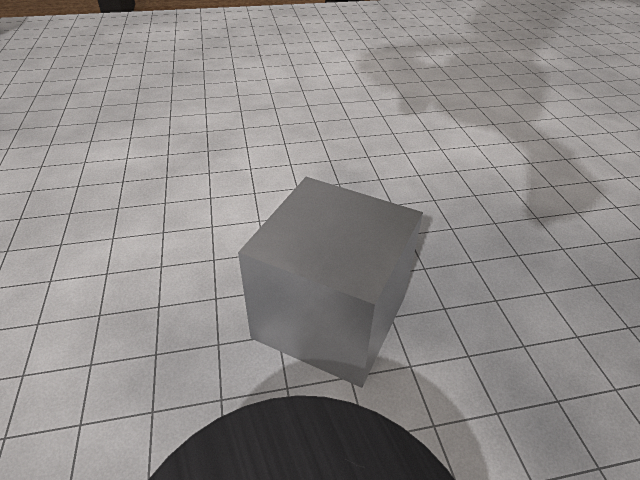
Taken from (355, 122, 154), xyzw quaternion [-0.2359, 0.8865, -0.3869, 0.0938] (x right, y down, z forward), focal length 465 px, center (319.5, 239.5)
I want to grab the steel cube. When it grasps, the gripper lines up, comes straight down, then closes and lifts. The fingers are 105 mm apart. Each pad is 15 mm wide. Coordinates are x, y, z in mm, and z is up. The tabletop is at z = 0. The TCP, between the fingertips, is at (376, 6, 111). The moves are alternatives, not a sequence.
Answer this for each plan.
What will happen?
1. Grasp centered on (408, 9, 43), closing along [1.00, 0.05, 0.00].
It's held firmly, and lifts cleanly.
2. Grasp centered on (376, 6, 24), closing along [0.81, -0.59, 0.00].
It slips out as the fingers close.
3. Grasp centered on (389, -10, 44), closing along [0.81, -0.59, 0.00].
It slips out as the fingers close.
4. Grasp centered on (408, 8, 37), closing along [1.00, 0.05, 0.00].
It's held firmly, and lifts cleanly.
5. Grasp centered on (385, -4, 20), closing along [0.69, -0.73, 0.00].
It slips out as the fingers close.
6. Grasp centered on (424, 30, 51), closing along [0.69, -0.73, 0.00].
The fingers miss it, and close on air.
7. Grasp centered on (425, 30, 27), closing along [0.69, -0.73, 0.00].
A finger hits the can on the way in.
